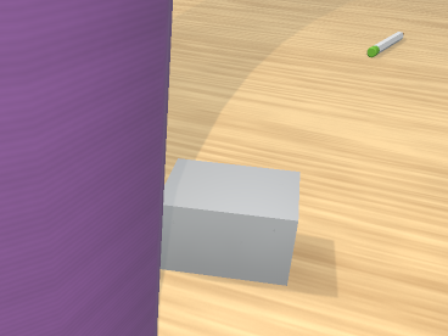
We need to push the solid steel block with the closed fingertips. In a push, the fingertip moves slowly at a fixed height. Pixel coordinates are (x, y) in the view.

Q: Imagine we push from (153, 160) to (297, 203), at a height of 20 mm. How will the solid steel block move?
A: It slides, and turns clockwise by about 15° (seen from above).
